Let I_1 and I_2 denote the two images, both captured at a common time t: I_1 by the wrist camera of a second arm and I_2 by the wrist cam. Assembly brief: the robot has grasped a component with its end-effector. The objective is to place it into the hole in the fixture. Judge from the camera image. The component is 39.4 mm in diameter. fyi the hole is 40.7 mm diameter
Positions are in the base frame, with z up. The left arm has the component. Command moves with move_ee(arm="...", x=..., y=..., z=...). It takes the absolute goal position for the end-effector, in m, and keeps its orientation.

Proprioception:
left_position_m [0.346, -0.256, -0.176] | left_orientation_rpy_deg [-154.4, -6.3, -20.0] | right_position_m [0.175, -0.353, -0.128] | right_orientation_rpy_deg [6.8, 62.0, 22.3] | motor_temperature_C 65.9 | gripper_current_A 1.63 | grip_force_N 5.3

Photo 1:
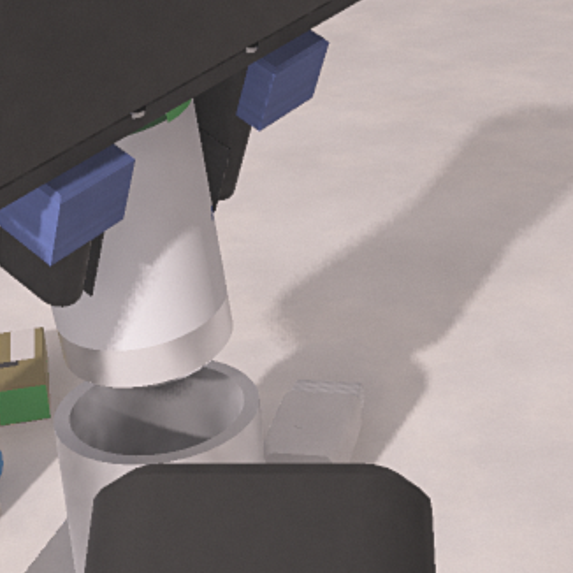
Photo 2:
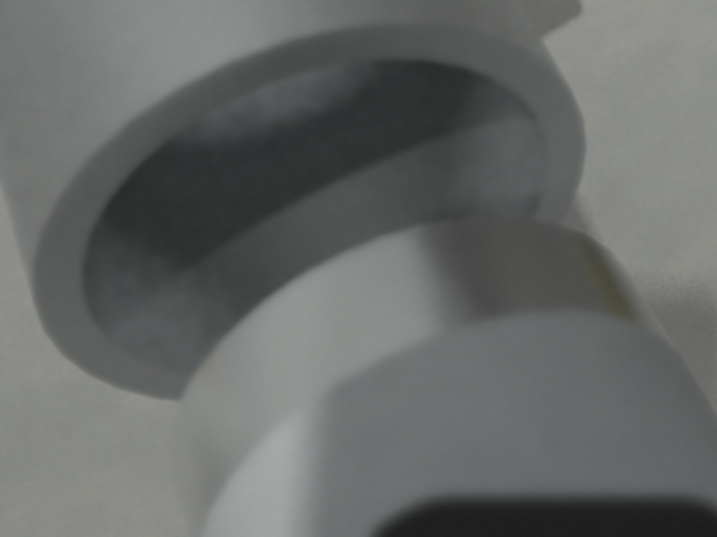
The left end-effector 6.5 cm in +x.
move_ee(arm="left", x=0.411, y=-0.256, z=-0.176)
